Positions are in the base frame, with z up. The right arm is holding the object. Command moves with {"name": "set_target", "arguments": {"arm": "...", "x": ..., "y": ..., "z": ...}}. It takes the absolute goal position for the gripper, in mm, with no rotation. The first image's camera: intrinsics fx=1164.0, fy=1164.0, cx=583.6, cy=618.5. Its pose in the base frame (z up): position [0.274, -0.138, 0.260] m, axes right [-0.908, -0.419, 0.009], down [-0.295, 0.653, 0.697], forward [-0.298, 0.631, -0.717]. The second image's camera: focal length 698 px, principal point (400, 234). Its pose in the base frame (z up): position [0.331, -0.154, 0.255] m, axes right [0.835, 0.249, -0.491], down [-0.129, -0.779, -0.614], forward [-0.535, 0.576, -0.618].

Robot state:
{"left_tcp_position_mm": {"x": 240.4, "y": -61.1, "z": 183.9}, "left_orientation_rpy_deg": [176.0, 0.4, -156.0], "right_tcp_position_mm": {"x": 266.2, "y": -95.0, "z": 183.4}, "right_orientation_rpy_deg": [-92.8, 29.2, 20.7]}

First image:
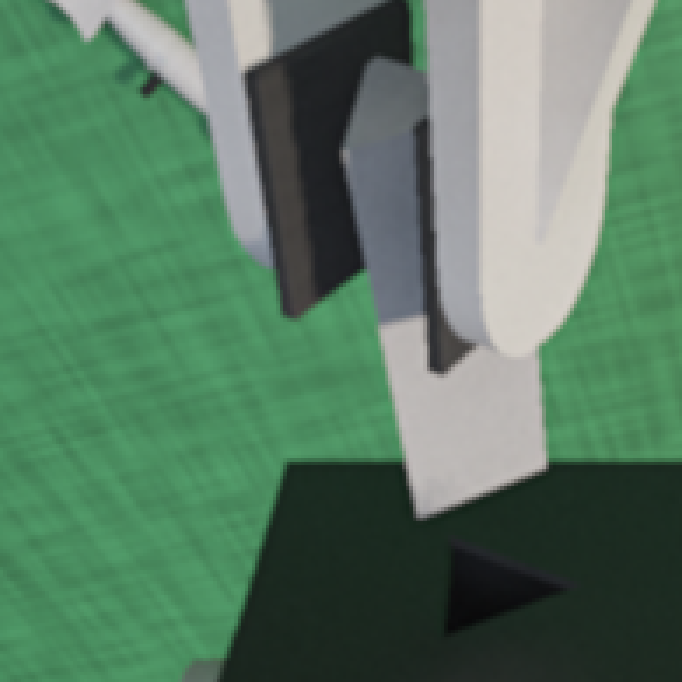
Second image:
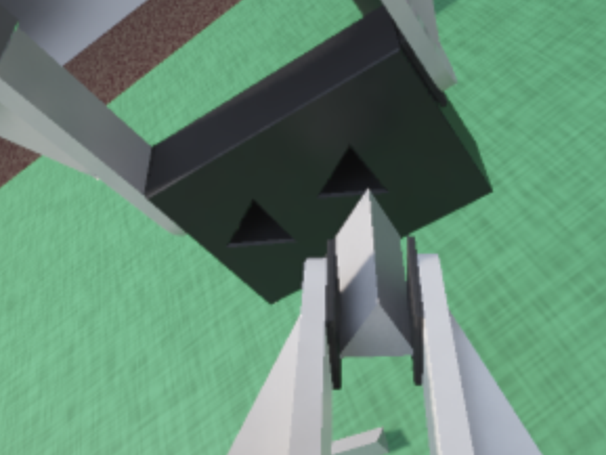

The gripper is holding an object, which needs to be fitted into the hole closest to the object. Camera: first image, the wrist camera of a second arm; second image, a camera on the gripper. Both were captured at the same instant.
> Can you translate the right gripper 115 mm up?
{"name": "set_target", "arguments": {"arm": "right", "x": 266.2, "y": -95.0, "z": 298.4}}
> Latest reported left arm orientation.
[176.0, 0.4, -156.0]
